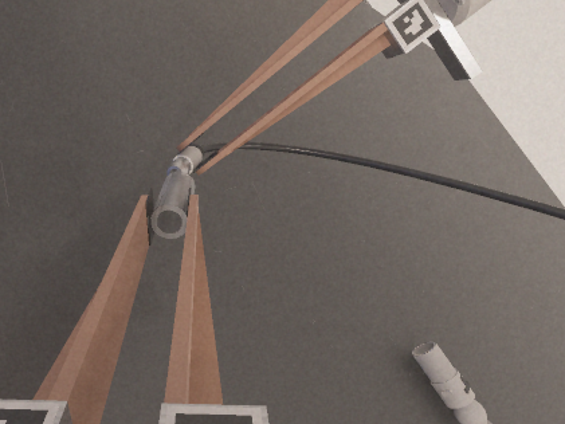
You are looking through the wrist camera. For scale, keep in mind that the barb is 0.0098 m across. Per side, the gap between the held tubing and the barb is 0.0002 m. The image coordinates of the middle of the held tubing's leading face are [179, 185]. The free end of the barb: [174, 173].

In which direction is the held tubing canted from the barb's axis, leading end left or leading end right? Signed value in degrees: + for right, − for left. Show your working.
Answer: Leading end at [179, 185]
30 mm back along its center line: [171, 212]
If it were straight, that would be at [158, 209]
The difference has a component of 12.7 px right
At about 2.32 px/mm, that's 12.7 / 2.32 = 5.5 mm
Its tail end leans asin(5.5 / 30) = 11° that way, so its leading end points left
Answer: -11
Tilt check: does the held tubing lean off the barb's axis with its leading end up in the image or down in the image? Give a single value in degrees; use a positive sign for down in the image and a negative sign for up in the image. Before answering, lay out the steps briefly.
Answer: Leading end at [179, 185]
30 mm back along its center line: [171, 212]
If it were straight, that would be at [158, 209]
The difference has a component of 2.4 px down in the image
At about 2.24 px/mm, that's 2.4 / 2.24 = 1.1 mm
Its tail end leans asin(1.1 / 30) = 2° that way, so its leading end points up in the image
Answer: -2
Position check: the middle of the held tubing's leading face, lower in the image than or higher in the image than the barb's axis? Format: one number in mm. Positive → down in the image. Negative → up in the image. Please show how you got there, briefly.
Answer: Leading end at [179, 185], barb at [174, 173]
Gap along the axis ≈ 2.6 mm
Pushed straight on, it lands at [181, 184]
Its miss has a component of 9.9 px down in the image
Scale that way ≈ 1.99 px/mm
Offset = 9.9 / 1.99 = 5.0 mm
Answer: +5.0
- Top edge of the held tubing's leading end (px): [179, 171]
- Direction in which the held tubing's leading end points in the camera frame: [0.10, -0.44, 0.89]
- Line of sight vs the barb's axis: 24°
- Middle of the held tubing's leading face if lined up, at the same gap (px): [172, 175]
